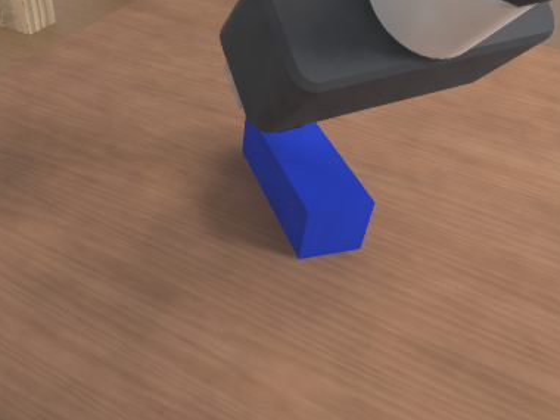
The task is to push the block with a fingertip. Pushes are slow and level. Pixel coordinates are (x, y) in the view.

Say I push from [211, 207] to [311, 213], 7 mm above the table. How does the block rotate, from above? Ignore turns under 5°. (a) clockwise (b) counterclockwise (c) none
b

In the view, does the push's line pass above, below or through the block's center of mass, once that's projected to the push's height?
Below it

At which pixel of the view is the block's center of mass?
[299, 173]

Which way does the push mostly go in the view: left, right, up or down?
right
